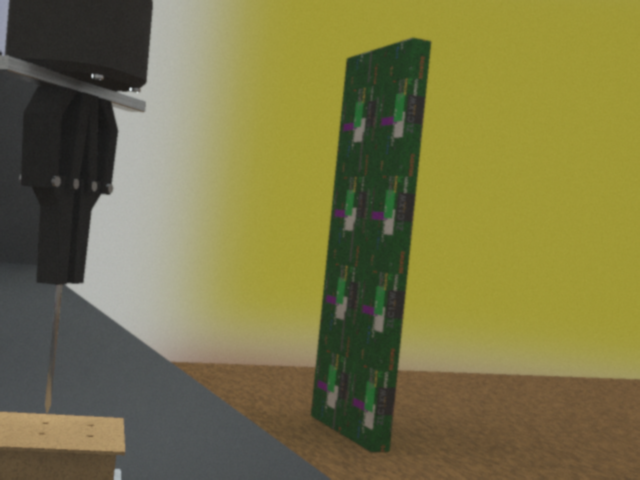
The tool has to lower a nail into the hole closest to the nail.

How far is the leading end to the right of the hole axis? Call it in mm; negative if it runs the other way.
0.3
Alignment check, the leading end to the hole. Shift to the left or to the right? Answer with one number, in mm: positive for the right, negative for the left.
-0.3
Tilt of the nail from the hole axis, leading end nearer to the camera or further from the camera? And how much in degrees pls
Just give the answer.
0°
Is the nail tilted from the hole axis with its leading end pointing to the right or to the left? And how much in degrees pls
0°
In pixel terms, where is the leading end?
(47, 413)
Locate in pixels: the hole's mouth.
(45, 423)
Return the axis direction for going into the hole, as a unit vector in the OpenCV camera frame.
[-0.10, 0.99, 0.01]
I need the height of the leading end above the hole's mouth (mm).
4.5 mm
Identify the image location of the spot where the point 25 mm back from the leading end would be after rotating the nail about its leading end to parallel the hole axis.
(52, 360)
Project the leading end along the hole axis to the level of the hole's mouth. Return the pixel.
(46, 423)
